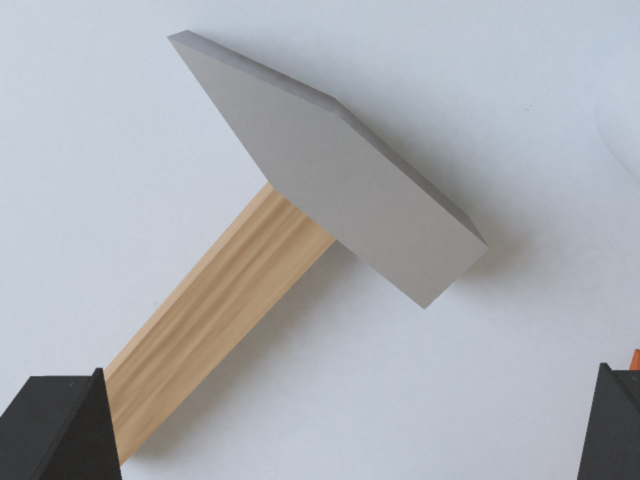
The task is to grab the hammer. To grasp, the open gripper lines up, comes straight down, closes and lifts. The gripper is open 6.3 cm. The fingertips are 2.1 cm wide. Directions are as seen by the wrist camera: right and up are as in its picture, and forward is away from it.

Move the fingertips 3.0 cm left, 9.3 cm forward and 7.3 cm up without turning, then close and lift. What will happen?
The fingers miss it, and close on air.

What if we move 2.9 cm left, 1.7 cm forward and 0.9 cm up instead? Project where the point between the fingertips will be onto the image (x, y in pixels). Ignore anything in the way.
(163, 339)

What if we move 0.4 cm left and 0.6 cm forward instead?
(322, 418)

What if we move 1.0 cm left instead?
(274, 430)

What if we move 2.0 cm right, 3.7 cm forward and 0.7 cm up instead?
(444, 336)

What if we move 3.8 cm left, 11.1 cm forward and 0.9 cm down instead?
(214, 349)

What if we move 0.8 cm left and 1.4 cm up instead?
(293, 322)
